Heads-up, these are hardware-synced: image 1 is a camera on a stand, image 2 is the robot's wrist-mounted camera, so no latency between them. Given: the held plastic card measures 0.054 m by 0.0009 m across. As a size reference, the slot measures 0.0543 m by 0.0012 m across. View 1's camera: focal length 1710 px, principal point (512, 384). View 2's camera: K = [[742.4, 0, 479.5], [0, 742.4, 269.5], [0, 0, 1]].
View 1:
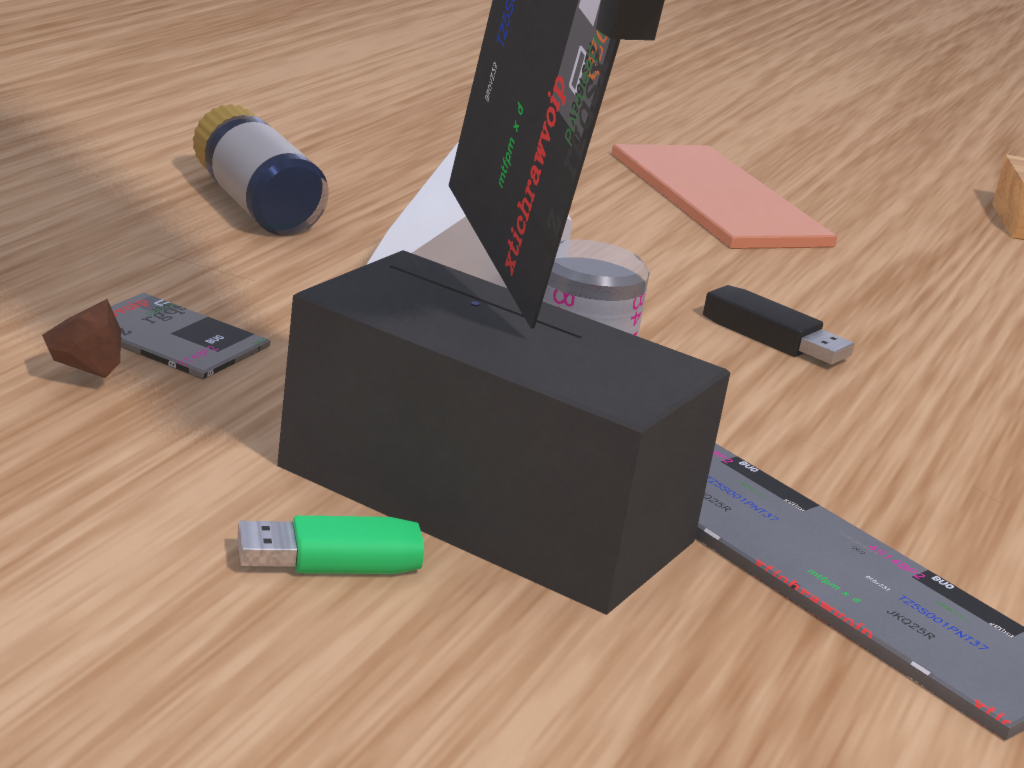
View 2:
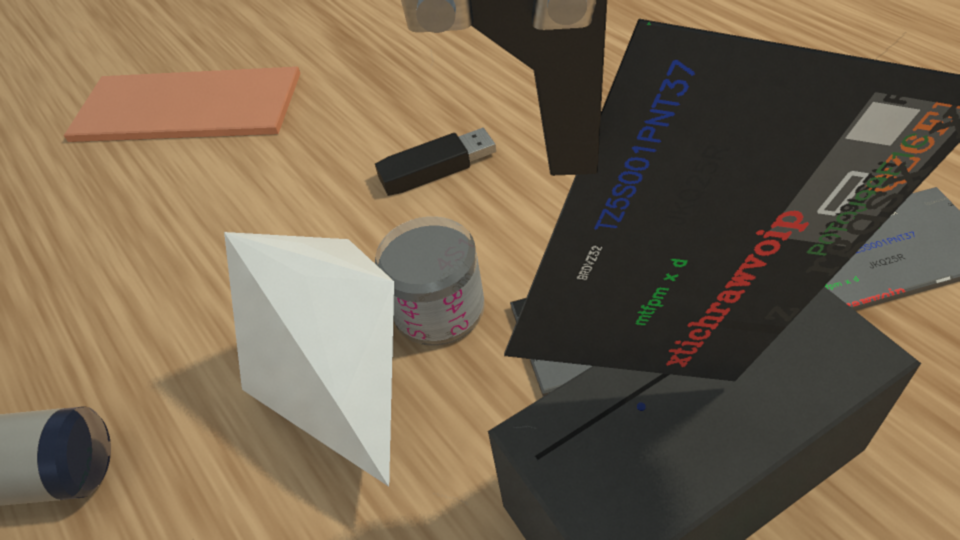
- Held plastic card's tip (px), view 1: (489, 254)
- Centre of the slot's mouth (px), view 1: (482, 300)
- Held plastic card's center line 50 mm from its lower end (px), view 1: (537, 74)
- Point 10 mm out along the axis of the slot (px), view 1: (488, 261)
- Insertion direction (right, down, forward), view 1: [-0.14, 0.90, 0.42]
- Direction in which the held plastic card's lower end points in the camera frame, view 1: [-0.22, 0.73, 0.64]
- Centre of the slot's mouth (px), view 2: (631, 396)
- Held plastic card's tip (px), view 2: (621, 367)
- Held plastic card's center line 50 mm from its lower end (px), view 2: (716, 225)
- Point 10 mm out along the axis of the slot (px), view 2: (633, 374)
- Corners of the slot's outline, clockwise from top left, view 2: (538, 453), (714, 340), (717, 343), (541, 457)
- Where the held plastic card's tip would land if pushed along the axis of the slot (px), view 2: (619, 392)
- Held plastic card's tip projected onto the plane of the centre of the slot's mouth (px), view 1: (483, 296)
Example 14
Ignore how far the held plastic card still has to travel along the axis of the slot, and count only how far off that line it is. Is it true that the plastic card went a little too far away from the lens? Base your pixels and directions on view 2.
Yes
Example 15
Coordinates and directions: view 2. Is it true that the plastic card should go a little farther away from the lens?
No
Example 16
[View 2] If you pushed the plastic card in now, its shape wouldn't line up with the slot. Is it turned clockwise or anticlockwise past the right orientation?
It's turned clockwise past it.
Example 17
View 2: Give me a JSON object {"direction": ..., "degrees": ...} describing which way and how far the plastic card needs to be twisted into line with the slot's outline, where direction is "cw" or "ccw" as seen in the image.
{"direction": "ccw", "degrees": 33}
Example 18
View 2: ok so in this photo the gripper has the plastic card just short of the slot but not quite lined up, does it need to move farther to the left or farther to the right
farther to the right
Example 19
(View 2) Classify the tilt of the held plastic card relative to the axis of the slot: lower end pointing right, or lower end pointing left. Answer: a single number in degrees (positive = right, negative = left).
-16
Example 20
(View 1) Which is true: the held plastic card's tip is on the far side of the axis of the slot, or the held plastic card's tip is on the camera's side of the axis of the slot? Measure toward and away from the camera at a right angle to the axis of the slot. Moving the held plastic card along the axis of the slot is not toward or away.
Far side
